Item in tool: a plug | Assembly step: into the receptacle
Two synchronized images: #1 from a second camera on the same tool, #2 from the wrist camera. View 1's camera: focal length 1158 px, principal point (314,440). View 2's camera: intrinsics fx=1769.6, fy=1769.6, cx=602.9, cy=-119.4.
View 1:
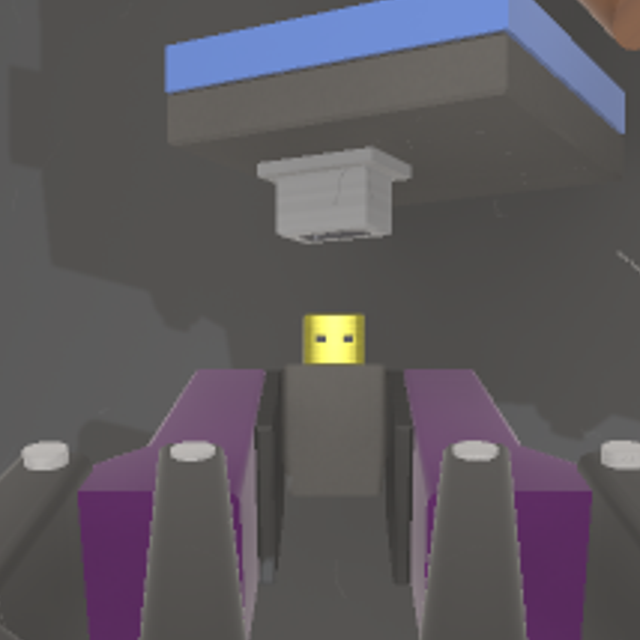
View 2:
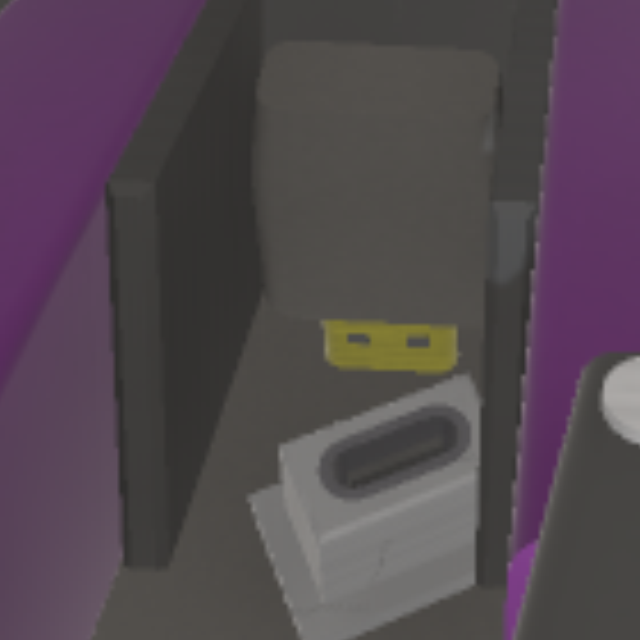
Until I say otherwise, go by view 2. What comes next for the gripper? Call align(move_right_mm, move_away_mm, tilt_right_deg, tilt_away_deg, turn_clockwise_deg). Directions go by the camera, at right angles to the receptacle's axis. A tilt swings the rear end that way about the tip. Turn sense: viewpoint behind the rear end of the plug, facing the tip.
align(-0.1, 0.2, 0, 0, -28)
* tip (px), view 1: (334,314)
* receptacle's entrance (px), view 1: (334,235)
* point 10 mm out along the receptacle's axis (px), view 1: (334,308)
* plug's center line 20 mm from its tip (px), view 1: (334,460)
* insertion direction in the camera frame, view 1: [0.00, -1.00, 0.00]
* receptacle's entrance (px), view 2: (395,451)
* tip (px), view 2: (392,355)
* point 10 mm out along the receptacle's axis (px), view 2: (391,362)
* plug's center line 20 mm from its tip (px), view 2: (381,139)
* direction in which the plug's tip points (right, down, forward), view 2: [-0.05, 0.77, 0.64]
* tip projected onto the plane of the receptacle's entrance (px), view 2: (396,454)
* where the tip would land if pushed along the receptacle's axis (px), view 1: (334,235)
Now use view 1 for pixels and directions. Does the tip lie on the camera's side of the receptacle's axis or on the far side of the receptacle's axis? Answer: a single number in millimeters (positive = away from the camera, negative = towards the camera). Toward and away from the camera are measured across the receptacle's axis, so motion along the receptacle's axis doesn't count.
-0.2
